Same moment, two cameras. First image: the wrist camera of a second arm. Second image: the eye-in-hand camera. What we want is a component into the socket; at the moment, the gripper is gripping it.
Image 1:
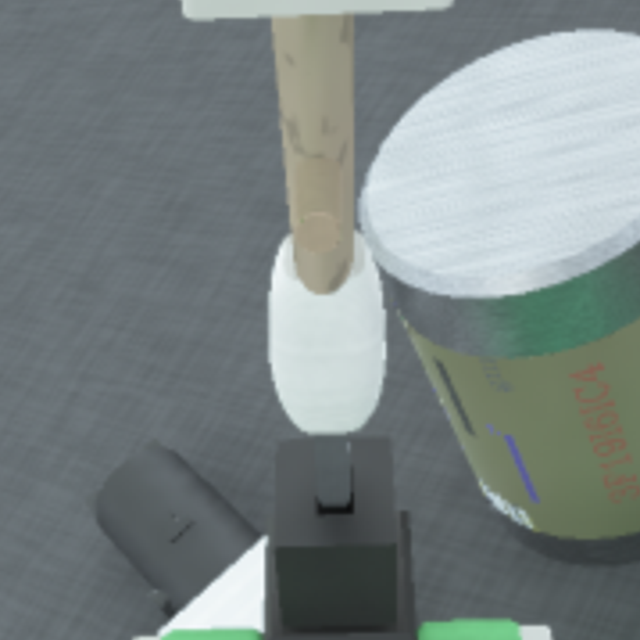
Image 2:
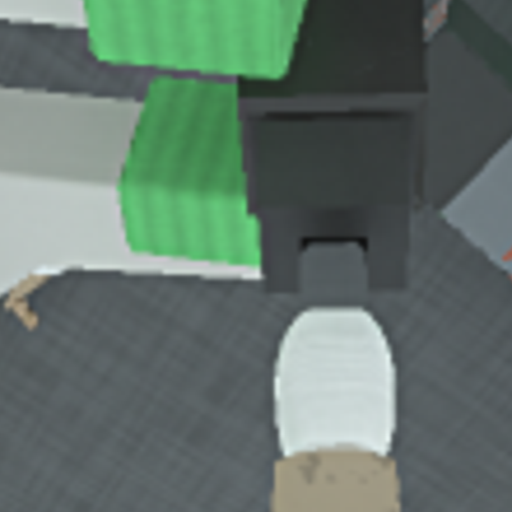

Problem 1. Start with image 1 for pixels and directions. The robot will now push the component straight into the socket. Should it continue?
Yes. It's lined up and straight, so slide it straight in.
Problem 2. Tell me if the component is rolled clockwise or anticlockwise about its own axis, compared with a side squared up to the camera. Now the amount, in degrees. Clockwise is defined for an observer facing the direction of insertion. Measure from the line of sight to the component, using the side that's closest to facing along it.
clockwise, 1°
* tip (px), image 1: [334, 488]
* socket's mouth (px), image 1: [334, 489]
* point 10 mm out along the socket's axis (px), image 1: [329, 379]
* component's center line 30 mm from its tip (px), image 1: [315, 78]
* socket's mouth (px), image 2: [334, 250]
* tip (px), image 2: [334, 251]
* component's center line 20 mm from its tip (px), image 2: [335, 474]
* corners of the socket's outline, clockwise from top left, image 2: [299, 237], [368, 236], [368, 262], [300, 264]
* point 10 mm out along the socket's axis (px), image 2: [334, 356]
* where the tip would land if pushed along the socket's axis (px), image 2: [334, 250]
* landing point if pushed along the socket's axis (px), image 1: [334, 489]
